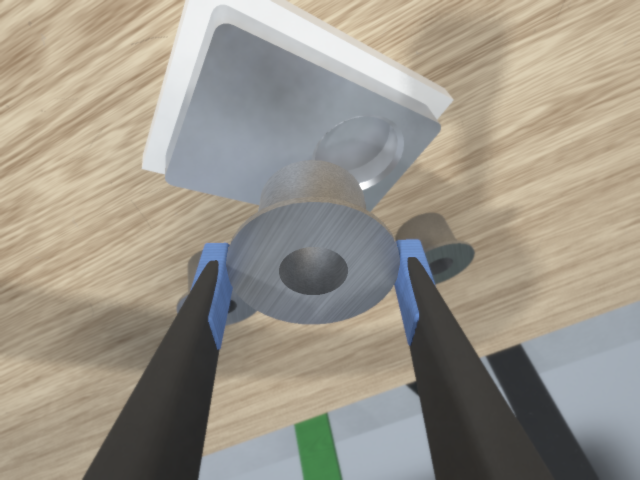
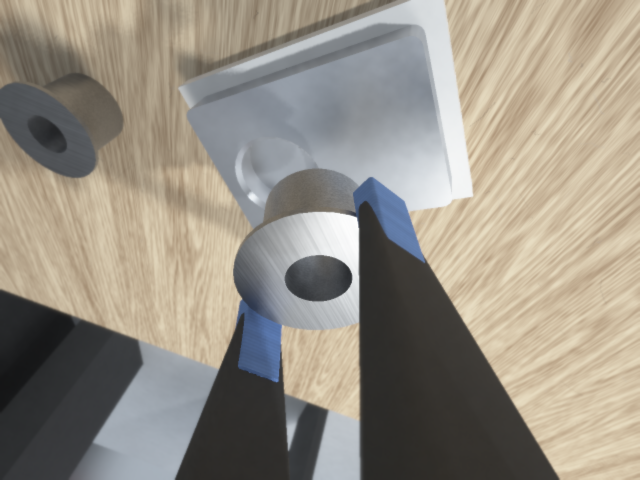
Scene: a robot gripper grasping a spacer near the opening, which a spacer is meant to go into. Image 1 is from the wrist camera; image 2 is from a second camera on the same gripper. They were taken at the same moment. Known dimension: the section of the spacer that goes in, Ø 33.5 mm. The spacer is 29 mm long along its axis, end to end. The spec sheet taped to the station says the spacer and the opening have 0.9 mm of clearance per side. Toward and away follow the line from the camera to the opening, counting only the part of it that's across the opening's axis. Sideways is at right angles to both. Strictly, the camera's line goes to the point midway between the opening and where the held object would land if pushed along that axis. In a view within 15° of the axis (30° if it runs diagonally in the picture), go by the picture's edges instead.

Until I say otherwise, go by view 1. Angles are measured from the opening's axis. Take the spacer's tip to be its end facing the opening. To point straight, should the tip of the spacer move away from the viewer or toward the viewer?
toward
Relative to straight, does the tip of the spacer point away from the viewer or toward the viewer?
away
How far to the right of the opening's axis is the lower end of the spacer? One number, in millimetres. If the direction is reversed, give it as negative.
-21.4
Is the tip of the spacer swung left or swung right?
It's swung right.
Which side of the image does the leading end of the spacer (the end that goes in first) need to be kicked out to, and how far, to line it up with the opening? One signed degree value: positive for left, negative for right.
7°
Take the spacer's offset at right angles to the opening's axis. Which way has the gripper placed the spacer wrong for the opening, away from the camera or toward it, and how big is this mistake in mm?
Toward the camera, 19.3 mm.
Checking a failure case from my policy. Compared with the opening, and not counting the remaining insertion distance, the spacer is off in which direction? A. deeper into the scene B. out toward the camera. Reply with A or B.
B
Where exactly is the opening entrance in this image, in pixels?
x=358, y=157
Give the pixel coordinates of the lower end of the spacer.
x=312, y=206
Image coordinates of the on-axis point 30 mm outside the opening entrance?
x=381, y=210
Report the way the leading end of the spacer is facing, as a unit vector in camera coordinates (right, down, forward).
[-0.02, -0.66, 0.75]
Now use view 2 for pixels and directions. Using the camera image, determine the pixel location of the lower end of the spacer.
x=316, y=213
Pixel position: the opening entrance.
x=278, y=179
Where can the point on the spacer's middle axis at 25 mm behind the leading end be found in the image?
x=318, y=268
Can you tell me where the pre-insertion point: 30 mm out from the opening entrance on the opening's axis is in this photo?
x=252, y=223
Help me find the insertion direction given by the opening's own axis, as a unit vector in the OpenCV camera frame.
[0.25, -0.66, 0.71]
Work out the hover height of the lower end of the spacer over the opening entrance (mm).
33.8 mm
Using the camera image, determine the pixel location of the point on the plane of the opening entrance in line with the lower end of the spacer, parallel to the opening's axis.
x=338, y=160
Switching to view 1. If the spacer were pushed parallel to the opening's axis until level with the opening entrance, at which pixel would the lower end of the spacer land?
x=293, y=141
